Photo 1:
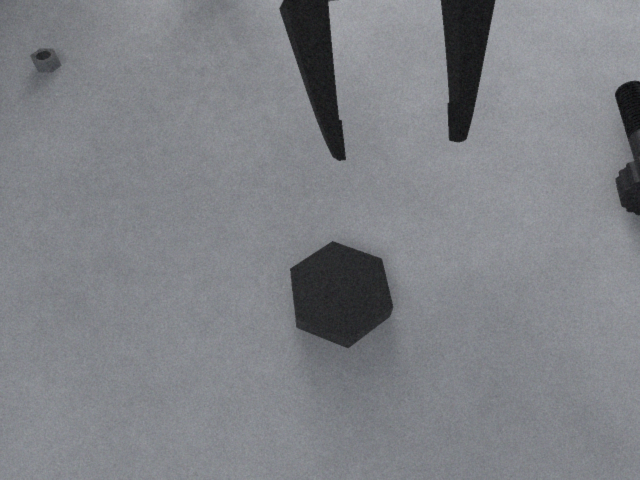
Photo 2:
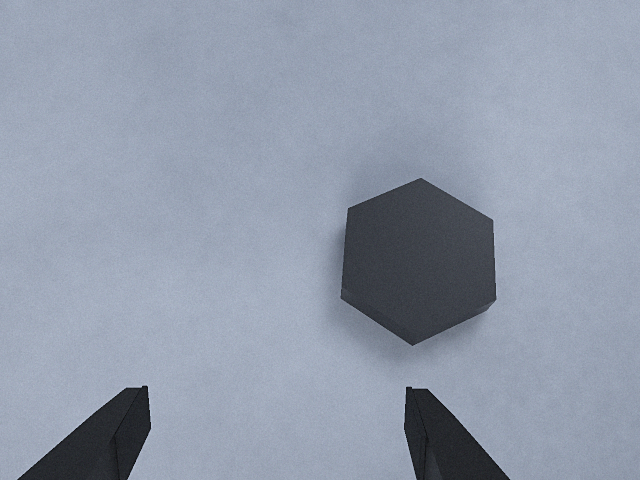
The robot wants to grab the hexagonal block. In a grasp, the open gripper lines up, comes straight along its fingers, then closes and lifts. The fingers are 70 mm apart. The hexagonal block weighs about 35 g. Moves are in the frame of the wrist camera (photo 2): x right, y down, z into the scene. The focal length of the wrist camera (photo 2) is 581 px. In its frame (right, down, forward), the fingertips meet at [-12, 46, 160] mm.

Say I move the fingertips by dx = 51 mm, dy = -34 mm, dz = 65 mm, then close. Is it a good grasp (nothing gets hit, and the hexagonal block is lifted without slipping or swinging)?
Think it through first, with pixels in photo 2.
Open fingertips: [330, 269] and [511, 270]
Their height above the table: 9 mm
Way in: clear.
The fingers overlap it by 11 mm from their tips.
Width at the pads: 58 mm
Once gripped, the pads press on it head-on.
Weight: about 35 g
Center of mass: [416, 259]
The pads can hold that.
Answer: Yes.
